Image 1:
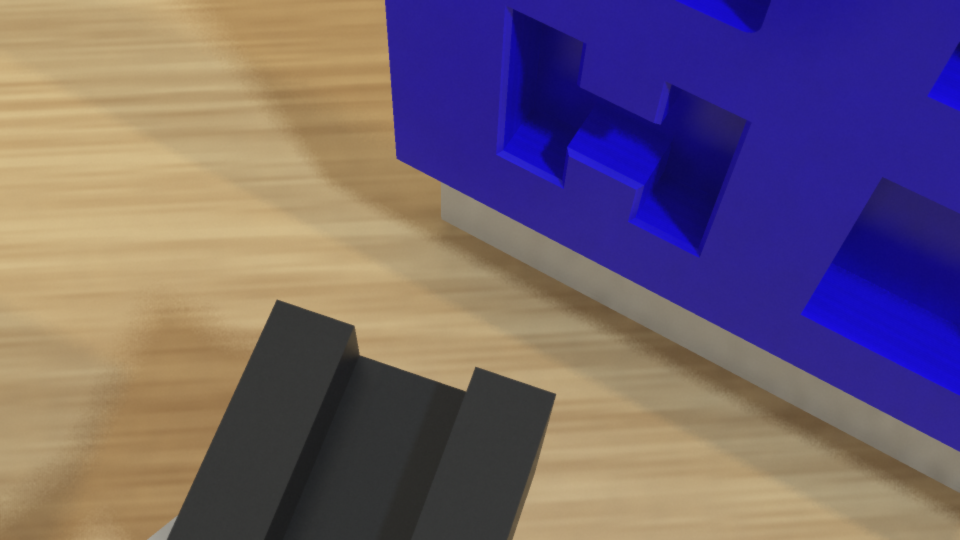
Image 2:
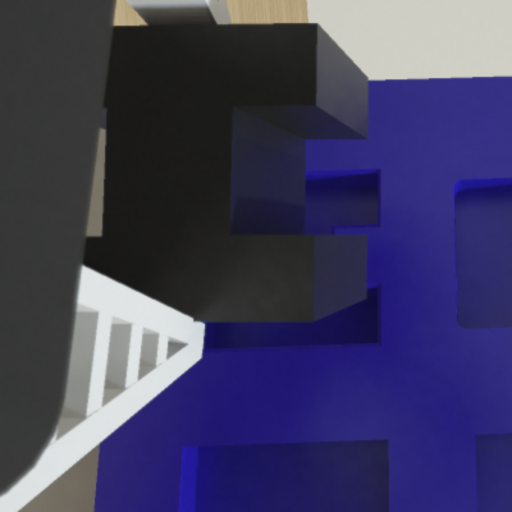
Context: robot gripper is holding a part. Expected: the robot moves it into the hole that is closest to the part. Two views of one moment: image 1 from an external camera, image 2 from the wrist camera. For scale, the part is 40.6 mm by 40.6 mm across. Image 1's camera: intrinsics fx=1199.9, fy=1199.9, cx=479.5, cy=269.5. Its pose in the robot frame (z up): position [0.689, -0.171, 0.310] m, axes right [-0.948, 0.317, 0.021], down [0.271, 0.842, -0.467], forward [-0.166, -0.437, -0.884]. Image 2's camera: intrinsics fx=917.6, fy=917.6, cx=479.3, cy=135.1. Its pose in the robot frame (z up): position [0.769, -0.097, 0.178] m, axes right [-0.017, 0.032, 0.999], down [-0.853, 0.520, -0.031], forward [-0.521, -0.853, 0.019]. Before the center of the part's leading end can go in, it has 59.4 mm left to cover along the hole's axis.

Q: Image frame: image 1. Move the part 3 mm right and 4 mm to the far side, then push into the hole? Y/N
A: No. Swing the part's back end 12 degrees left, pivoting on its leading end. Then make that move, and slide it straight in.
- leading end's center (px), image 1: (417, 393)
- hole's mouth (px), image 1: (609, 140)
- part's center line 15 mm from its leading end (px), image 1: (381, 485)
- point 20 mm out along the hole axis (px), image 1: (553, 224)
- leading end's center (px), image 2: (258, 187)
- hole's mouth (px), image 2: (291, 257)
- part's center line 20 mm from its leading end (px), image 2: (224, 181)
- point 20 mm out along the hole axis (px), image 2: (274, 241)
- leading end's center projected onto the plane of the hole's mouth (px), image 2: (311, 248)
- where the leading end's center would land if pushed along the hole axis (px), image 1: (600, 118)

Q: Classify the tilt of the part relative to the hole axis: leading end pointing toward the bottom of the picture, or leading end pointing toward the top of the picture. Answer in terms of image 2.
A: up

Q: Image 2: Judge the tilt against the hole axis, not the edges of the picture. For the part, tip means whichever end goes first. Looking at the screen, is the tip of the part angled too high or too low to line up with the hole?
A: Too high
